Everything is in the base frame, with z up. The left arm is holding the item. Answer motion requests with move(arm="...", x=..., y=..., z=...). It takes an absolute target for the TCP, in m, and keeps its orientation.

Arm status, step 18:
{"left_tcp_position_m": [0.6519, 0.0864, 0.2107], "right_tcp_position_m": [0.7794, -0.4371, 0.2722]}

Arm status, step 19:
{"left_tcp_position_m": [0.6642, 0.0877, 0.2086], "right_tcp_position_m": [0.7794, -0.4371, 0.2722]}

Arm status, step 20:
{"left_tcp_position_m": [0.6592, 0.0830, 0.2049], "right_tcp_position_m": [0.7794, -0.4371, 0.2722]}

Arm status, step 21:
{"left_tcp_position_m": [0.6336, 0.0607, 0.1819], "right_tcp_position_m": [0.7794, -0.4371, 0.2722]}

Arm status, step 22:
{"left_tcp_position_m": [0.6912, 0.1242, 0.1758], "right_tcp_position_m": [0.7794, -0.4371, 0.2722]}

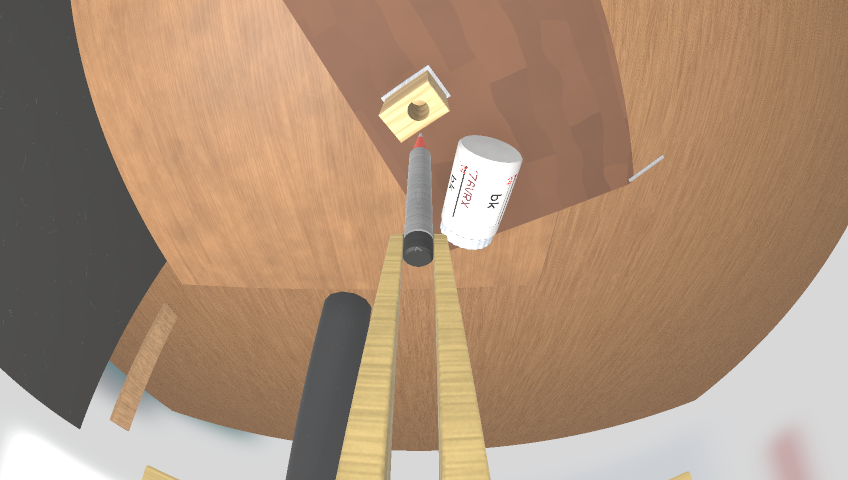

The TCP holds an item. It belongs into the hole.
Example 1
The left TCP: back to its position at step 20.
move(arm="left", x=0.6592, y=0.0830, z=0.2049)

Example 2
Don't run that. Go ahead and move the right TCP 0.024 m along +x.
move(arm="right", x=0.8034, y=-0.4371, z=0.2722)
